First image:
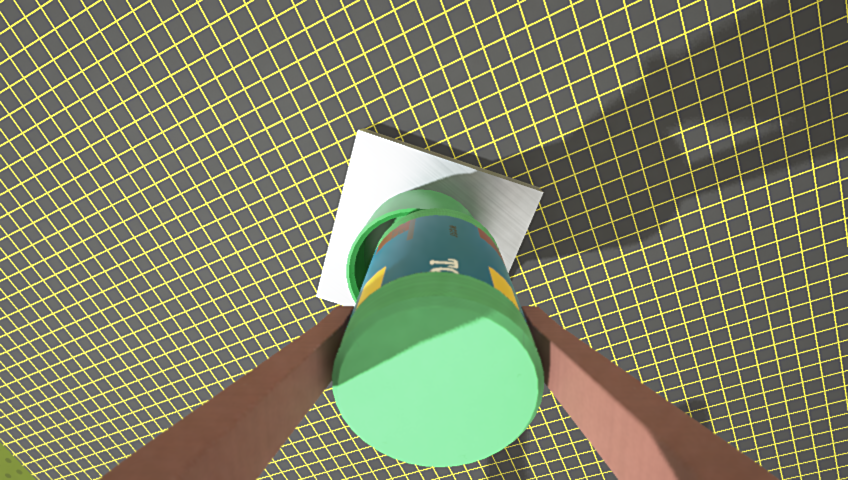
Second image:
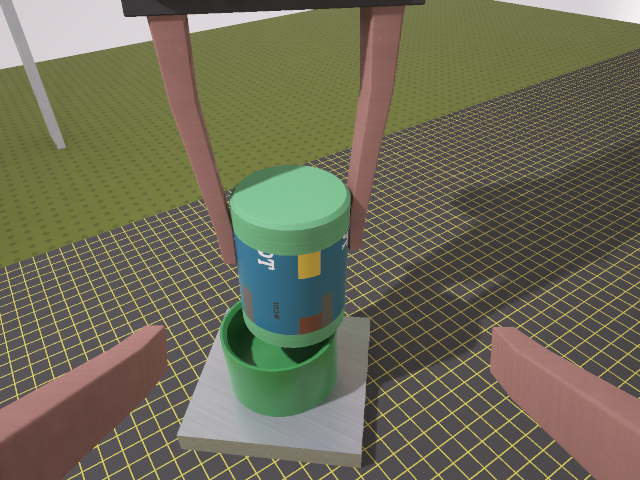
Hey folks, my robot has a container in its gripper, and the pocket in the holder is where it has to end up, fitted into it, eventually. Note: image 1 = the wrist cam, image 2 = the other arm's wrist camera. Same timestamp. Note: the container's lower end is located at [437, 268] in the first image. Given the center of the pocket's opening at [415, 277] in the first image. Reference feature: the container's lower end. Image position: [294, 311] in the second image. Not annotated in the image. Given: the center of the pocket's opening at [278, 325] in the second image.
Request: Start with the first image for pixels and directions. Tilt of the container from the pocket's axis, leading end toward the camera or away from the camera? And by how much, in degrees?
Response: Toward, 1 degree
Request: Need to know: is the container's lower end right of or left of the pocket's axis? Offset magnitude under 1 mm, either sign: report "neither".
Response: Right
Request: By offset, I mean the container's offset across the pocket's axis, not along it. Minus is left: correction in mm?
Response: -8 mm
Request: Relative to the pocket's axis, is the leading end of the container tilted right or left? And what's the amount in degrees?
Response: Left, 3 degrees
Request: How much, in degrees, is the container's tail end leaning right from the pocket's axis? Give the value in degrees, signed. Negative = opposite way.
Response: 3
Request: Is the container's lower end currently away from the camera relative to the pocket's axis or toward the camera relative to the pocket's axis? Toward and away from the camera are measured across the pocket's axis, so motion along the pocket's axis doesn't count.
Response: Toward
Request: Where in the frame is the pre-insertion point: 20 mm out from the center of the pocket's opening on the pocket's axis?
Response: [410, 298]
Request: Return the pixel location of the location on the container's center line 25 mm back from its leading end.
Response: [437, 297]
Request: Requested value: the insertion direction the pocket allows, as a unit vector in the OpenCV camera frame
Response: [0.07, -0.34, 0.94]
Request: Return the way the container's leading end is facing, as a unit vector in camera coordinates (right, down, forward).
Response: [0.03, -0.37, 0.93]
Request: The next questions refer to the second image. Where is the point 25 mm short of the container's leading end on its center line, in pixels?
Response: [292, 276]
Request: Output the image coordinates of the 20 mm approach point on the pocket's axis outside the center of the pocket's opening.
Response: [274, 297]
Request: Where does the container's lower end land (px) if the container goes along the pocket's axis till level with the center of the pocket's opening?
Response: [294, 315]
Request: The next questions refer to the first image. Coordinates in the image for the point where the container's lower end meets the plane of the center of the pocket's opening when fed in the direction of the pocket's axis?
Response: [437, 265]
